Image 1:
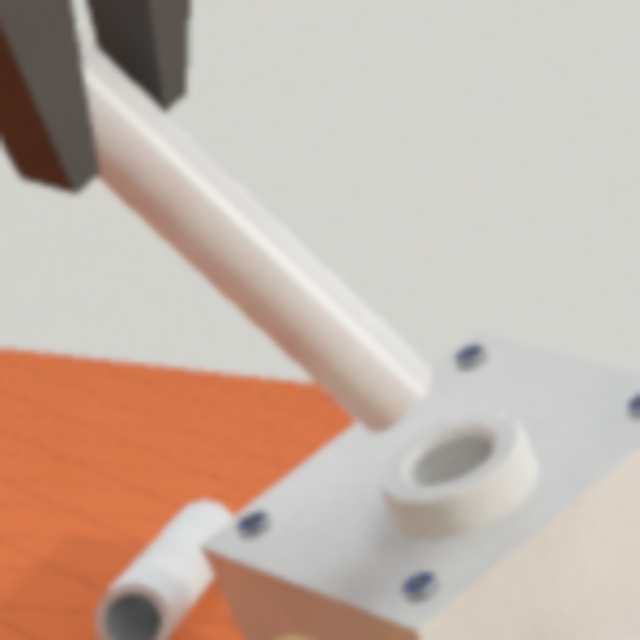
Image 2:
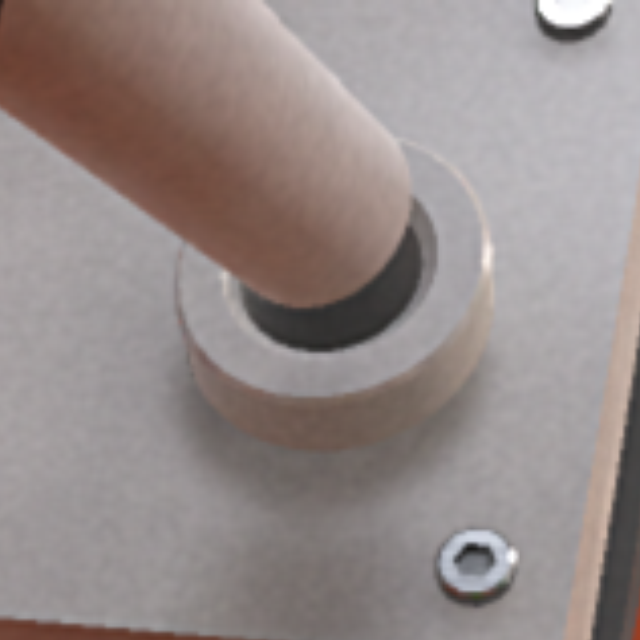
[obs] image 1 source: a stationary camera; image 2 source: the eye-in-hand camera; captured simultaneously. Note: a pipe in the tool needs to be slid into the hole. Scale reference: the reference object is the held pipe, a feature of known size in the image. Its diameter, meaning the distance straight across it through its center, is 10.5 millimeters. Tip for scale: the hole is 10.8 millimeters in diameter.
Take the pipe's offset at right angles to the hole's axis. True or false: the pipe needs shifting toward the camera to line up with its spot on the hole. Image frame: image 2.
False
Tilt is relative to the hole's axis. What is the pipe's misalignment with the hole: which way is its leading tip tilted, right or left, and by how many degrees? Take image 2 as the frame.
Right, 16 degrees
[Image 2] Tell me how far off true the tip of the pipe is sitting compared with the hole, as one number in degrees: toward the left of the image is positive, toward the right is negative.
-16°
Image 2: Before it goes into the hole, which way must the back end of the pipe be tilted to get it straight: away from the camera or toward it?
The back end must be tilted 14° away from the camera.
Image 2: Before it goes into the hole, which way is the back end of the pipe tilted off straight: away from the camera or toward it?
The back end is tilted 14° toward the camera.
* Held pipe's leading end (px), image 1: (398, 398)
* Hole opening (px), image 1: (449, 455)
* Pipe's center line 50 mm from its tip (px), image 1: (103, 120)
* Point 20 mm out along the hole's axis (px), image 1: (390, 318)
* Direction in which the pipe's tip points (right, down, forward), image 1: [0.65, 0.65, 0.39]
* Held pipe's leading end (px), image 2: (316, 209)
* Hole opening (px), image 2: (328, 263)
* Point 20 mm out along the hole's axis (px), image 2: (291, 40)
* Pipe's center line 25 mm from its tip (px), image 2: (128, 48)
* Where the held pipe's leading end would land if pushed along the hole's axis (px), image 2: (335, 322)
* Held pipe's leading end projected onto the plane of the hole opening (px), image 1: (431, 475)
